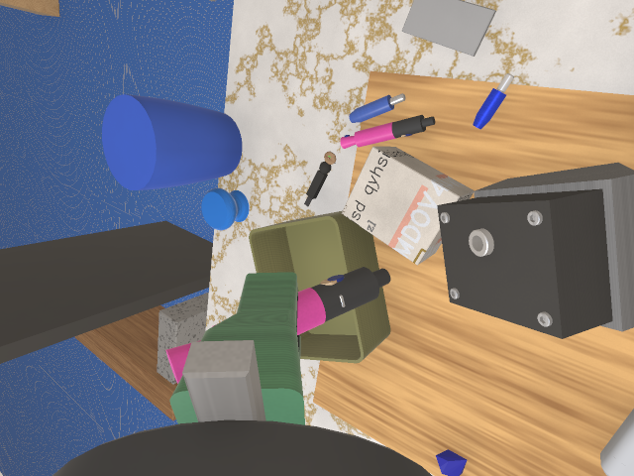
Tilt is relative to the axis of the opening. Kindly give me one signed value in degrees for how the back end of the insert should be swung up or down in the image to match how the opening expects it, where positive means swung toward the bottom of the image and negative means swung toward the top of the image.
-7.4°
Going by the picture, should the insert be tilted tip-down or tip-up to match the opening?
tip-down
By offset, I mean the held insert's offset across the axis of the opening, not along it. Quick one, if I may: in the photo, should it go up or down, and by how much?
Up, 3.5 mm
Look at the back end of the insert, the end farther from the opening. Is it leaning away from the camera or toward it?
Toward it
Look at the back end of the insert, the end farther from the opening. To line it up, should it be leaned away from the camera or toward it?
Away
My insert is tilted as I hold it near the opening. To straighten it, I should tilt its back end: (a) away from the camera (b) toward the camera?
a
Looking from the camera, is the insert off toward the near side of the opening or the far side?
Near side
